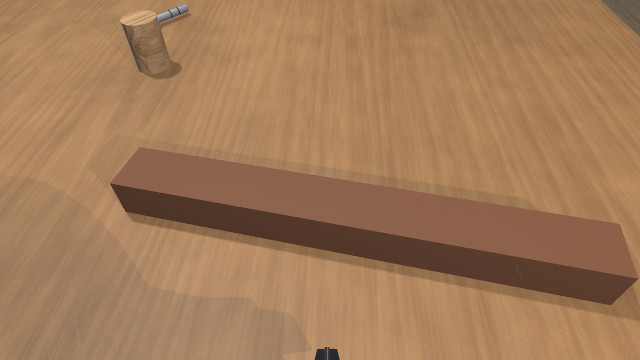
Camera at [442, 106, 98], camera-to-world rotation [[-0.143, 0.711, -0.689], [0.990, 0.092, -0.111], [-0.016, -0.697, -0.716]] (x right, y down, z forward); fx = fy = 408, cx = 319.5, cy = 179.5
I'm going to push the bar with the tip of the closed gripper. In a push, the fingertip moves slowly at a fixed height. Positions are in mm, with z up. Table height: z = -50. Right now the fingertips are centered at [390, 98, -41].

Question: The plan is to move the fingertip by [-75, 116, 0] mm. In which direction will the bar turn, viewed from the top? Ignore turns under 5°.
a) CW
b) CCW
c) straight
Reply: b
